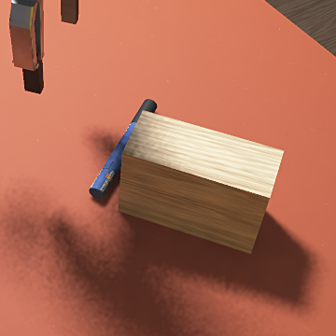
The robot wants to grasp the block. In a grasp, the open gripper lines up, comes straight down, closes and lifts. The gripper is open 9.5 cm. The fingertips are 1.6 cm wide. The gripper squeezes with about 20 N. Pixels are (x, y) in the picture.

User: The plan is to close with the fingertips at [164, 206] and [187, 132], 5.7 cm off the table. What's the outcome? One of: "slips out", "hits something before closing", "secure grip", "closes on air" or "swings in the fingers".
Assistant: secure grip
